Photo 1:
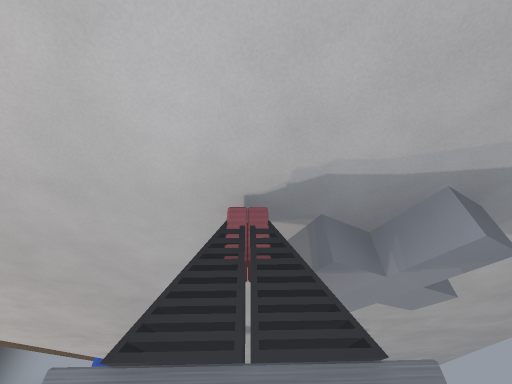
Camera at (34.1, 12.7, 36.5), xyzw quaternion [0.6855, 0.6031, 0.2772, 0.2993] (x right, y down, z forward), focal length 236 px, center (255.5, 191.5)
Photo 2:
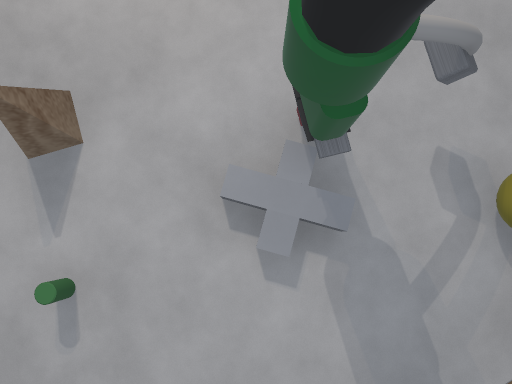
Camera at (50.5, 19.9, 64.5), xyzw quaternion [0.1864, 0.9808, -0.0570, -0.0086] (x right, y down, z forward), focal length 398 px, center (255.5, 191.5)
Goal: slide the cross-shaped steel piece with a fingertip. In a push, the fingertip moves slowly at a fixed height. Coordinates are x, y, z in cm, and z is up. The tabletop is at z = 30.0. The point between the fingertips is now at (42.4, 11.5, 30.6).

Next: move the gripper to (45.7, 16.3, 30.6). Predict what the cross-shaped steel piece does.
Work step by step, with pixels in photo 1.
The push goes from (247, 220) to (348, 249).
In photo 1, it goes mostly right.
The center of mass is at (373, 269). Projected to the push's height, it's at (369, 258).
The push's line passes through the center of mass.
Pushing right, through the center of mass, slides it with almost no turn.
Answer: It slides along with almost no turn.

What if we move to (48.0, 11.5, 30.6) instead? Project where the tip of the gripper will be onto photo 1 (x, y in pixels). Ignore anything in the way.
(261, 273)

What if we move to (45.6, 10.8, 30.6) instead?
(242, 255)
